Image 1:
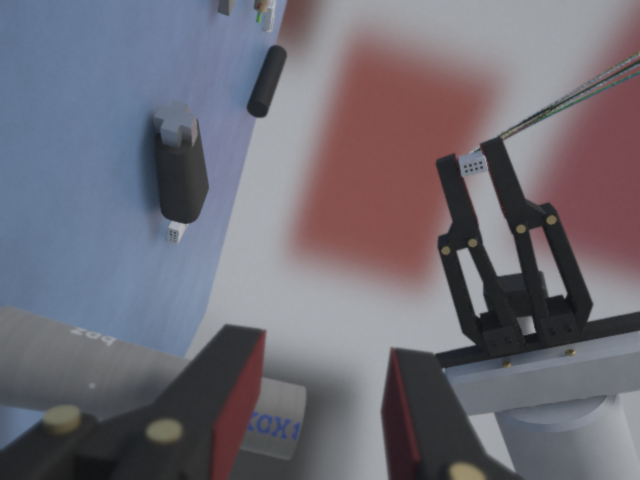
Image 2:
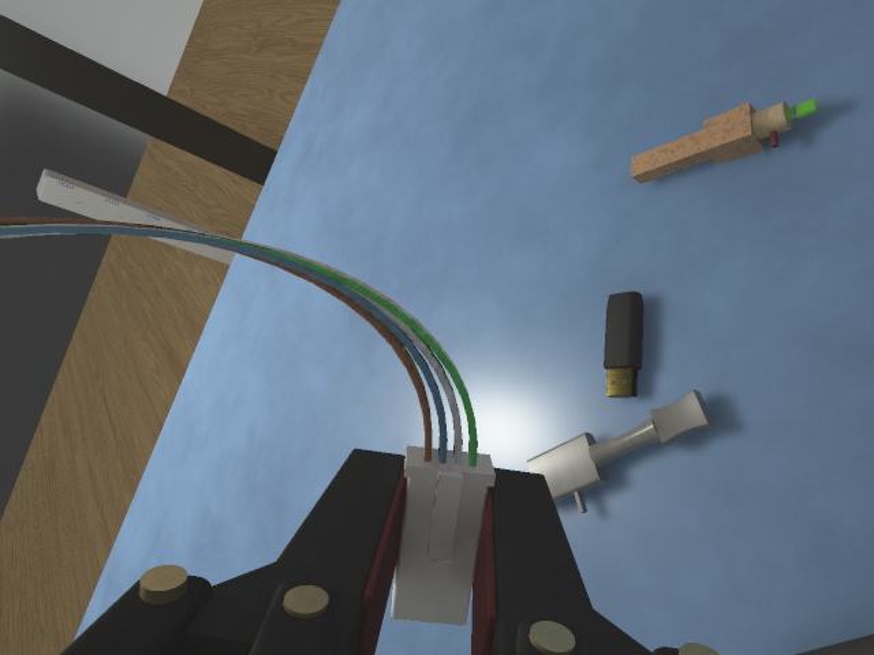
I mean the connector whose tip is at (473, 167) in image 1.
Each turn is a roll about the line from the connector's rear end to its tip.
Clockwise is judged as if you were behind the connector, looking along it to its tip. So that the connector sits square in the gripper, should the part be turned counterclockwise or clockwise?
Clockwise

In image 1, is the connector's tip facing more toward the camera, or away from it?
Toward

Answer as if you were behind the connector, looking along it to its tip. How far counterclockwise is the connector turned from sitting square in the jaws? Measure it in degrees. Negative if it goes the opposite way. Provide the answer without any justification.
6

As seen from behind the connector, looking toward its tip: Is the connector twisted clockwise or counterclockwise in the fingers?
Counterclockwise

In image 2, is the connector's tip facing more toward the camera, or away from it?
Away
